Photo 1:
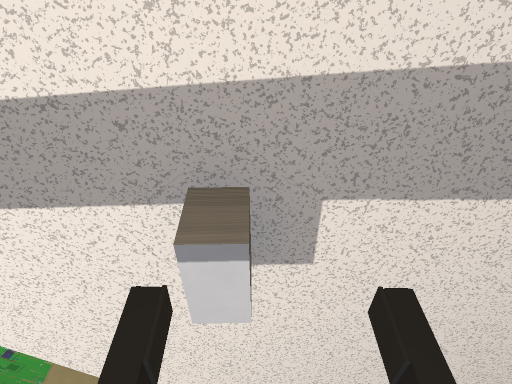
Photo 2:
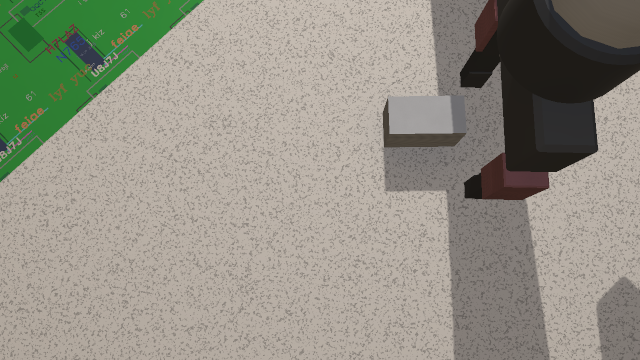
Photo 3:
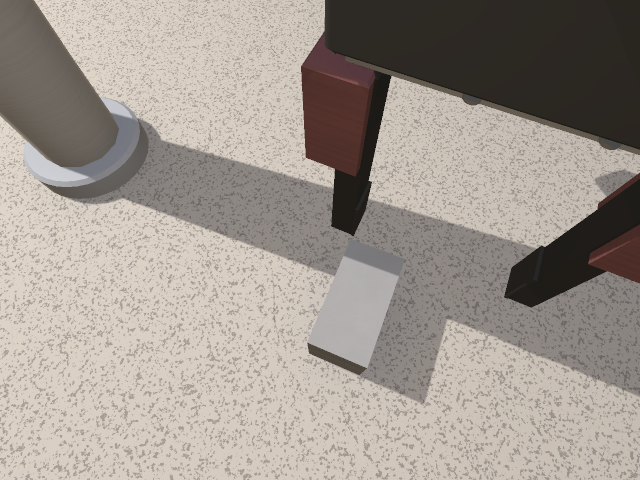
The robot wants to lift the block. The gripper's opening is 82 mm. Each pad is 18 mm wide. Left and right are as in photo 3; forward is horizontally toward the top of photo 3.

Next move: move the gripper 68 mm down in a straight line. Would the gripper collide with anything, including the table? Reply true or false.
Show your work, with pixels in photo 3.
Path of the gripper's tip: [430, 251] to [404, 289]
Height above the table: 71 mm to 3 mm
After 28 mm, a finger hits the block at [355, 241].
Answer: true
